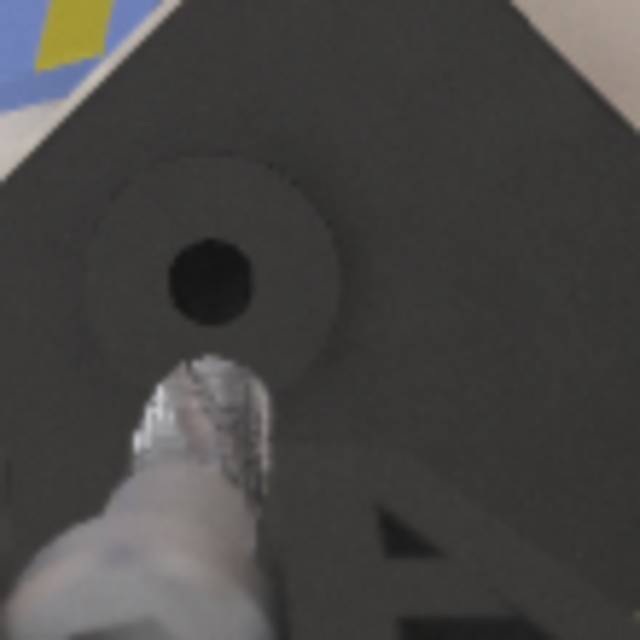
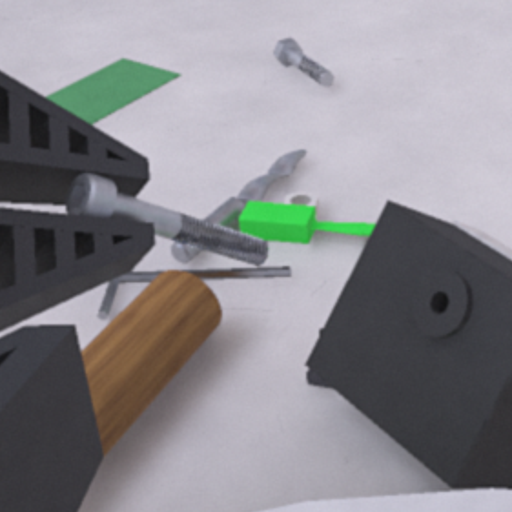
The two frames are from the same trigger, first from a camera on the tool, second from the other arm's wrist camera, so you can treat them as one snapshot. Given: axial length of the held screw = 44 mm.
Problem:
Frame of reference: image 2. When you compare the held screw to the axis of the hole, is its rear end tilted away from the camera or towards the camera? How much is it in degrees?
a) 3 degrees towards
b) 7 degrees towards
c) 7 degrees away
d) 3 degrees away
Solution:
d
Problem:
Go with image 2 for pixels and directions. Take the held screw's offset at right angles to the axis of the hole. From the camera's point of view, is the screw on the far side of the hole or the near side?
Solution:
The near side
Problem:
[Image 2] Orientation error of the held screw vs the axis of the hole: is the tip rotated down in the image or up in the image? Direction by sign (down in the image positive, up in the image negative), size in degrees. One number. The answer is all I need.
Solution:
2
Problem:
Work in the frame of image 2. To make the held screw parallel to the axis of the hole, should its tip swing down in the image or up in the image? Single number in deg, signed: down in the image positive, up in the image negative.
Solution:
-2
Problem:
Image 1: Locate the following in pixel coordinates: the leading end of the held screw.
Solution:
(212, 418)
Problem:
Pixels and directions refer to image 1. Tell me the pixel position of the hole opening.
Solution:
(211, 283)
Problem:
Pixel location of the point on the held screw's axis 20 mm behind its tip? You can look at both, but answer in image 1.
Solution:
(184, 516)
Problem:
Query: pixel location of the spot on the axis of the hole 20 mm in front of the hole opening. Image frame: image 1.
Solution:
(211, 319)
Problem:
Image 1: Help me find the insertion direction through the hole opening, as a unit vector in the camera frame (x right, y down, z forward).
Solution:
[0.03, -0.13, 0.99]
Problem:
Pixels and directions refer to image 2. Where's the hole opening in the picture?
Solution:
(439, 302)
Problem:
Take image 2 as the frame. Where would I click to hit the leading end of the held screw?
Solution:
(260, 253)
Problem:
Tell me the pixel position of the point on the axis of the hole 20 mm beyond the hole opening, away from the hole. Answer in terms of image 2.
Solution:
(392, 290)
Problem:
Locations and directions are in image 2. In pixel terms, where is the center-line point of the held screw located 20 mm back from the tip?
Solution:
(185, 229)
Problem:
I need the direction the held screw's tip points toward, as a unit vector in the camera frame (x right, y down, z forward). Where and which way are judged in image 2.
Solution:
[0.59, 0.22, 0.78]
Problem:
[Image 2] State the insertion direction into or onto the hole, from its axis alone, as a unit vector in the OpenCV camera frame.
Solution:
[0.56, 0.18, 0.81]
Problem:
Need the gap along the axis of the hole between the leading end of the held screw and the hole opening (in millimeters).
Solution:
66.8
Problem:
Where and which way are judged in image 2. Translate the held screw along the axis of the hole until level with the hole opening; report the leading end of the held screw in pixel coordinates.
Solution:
(443, 301)
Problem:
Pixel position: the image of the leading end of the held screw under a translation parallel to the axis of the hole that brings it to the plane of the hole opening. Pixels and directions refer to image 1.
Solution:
(210, 262)
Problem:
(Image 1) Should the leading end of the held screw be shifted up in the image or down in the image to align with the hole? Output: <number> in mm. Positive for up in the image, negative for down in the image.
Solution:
-1.5
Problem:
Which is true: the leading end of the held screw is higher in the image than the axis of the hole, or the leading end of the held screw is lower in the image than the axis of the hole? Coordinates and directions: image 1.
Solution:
Higher
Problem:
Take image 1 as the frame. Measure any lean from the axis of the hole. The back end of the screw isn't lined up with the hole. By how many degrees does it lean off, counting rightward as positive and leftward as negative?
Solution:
-3°
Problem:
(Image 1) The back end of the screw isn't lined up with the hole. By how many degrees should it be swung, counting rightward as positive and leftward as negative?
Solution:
+3°
